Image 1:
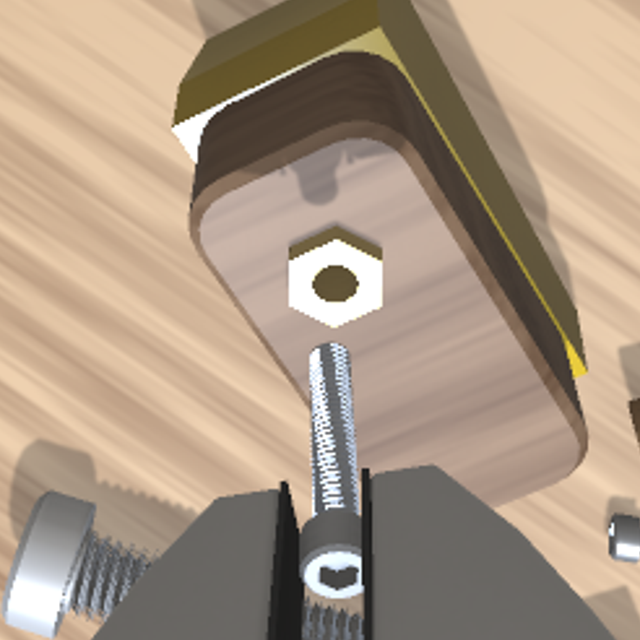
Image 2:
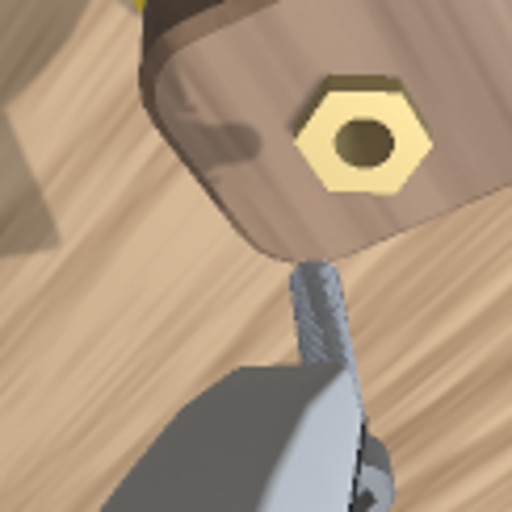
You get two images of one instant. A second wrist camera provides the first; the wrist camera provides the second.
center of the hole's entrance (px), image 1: (335, 284)
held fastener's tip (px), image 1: (330, 356)
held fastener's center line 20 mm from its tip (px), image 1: (336, 534)
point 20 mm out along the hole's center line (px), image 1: (339, 418)
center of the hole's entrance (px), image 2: (364, 143)
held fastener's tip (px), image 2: (314, 278)
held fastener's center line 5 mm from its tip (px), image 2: (321, 319)
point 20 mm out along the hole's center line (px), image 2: (380, 293)
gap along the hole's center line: 17.0 mm
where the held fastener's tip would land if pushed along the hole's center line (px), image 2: (306, 151)
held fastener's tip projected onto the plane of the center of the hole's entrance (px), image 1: (327, 247)

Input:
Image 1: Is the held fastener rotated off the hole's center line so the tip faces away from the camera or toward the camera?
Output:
toward

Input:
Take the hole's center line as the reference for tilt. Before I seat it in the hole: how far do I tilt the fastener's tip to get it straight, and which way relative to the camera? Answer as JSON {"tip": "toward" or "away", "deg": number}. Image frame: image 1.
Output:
{"tip": "away", "deg": 3}
